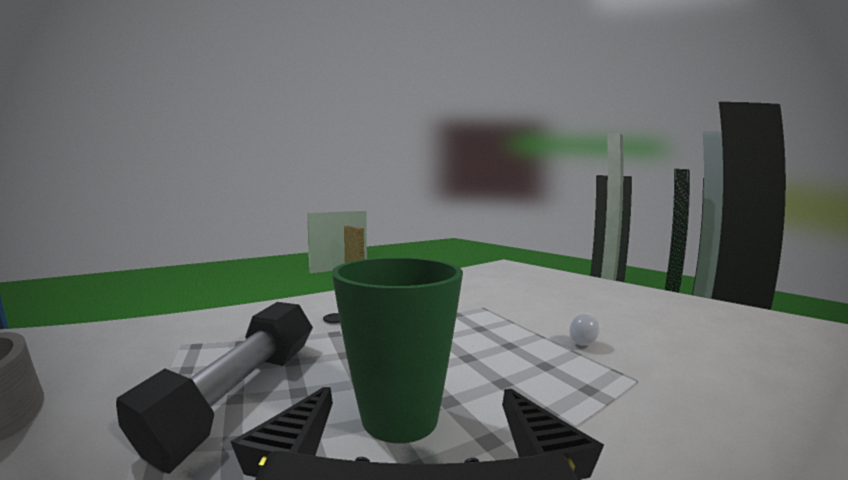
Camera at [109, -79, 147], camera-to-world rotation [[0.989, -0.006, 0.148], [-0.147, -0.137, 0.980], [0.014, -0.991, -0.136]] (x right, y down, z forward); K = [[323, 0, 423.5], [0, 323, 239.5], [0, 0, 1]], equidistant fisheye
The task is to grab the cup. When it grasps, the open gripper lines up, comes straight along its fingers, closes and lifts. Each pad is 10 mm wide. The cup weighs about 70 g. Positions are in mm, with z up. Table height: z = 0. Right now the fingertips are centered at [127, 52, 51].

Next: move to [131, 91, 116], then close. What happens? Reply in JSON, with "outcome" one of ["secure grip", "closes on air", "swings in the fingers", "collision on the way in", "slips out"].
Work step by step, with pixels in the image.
Open fingertips: [339, 252] and [494, 254]
Their height above the table: 116 mm
Way in: clear.
Between the pads: nothing. They close 5 mm to the side of it.
Answer: {"outcome": "closes on air"}
